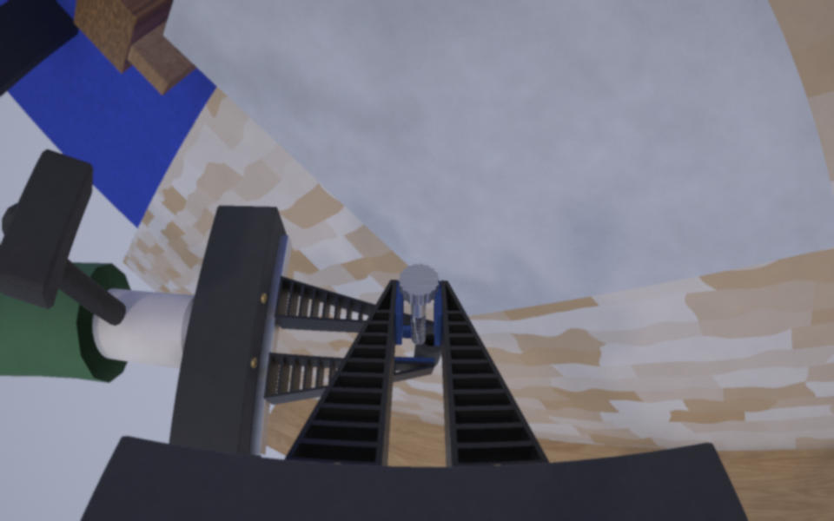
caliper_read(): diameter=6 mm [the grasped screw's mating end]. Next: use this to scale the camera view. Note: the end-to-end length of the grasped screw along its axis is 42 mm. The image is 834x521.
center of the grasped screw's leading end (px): (418, 339)
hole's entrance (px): (430, 339)
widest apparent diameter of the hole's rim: 13 px
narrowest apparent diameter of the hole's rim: 13 px
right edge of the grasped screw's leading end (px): (424, 340)
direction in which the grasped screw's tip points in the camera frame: [0.00, 0.64, 0.76]
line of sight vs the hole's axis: 19°
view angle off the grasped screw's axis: 30°
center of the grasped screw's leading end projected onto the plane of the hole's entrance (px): (415, 355)
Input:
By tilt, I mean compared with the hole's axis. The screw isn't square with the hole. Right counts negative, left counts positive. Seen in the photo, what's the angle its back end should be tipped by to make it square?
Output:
-5°
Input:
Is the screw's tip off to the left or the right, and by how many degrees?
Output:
The right, 5°
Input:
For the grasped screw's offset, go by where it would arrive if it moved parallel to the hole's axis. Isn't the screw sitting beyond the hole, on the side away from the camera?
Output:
No
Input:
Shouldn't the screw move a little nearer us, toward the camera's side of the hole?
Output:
No
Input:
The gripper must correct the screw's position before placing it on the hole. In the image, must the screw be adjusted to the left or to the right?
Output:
To the right
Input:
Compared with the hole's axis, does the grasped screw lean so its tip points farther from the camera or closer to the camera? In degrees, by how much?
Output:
closer, 11°
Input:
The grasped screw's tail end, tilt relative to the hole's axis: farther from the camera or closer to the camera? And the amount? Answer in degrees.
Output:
farther, 11°
